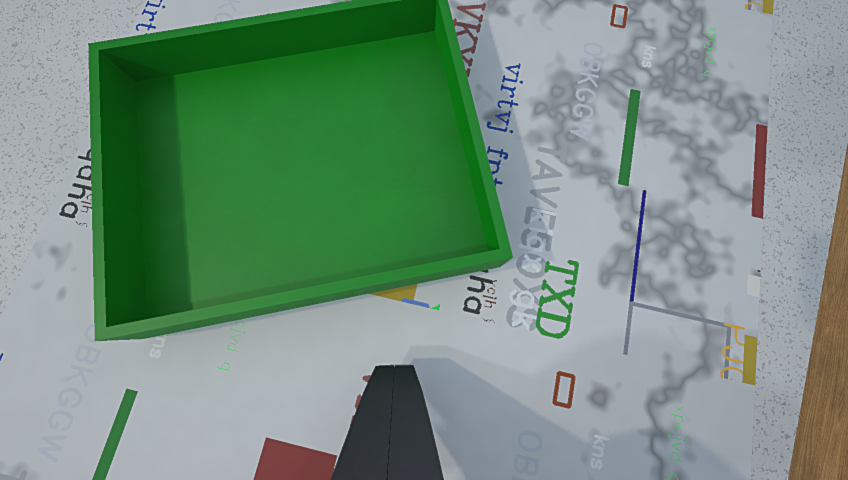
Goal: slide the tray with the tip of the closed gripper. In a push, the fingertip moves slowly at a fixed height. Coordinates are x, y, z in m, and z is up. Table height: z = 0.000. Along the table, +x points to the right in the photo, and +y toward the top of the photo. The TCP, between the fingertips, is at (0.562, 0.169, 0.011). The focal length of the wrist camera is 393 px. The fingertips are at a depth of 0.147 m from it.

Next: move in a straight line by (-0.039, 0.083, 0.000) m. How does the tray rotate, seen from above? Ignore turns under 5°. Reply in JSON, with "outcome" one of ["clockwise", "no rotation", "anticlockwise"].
{"outcome": "no rotation"}
